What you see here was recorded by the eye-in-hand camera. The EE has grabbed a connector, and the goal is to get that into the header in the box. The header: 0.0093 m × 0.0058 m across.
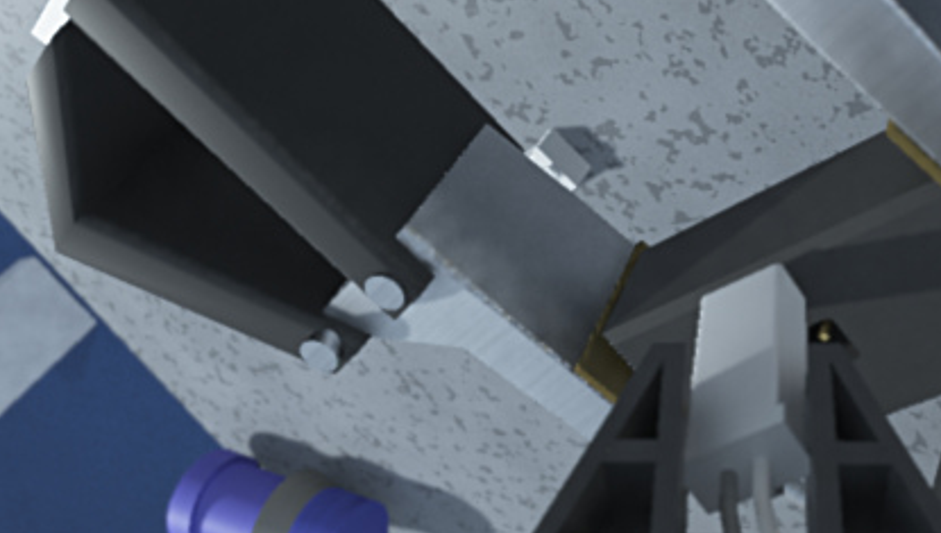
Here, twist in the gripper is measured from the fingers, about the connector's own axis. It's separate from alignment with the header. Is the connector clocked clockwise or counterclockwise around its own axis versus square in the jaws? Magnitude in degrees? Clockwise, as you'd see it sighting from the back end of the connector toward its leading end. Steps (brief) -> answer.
Across its leading end, its midline runs from [714, 316] to [793, 280]
Square in the fingers, that would run from [708, 297] to [799, 300]
So it's rolled about 30° counterclockwise
=> counterclockwise, 30°
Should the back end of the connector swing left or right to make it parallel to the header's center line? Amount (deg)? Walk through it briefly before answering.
Leading end at [753, 298]
20 mm back along its center line: [745, 447]
If it were straight, that would be at [701, 454]
The difference has a component of 40.4 px right
At about 12.06 px/mm, that's 40.4 / 12.06 = 3.3 mm
Its back end leans asin(3.3 / 20) = 9° that way, so its leading end points left
=> left, 9°
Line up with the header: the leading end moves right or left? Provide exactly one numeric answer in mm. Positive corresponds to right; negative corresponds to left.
6.9
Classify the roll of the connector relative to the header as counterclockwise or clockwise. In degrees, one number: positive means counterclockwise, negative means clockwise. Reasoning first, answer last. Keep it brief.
Across its leading end, its midline runs from [714, 316] to [793, 280]
Matched to the header, that would run from [717, 319] to [790, 277]
So it's rolled about 6° clockwise
=> -6
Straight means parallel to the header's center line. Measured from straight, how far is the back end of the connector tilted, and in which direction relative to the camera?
6°, toward the camera
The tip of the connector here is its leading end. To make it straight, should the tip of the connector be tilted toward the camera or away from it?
The tip should be tilted 6° toward the camera.
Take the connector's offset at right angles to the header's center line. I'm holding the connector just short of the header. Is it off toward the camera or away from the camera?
It's off toward the camera.
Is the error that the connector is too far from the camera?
No
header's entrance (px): [809, 351]
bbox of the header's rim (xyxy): [757, 316, 863, 385]
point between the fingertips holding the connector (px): [746, 384]
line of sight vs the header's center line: 44°
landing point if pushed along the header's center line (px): [757, 288]
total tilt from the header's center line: 11°
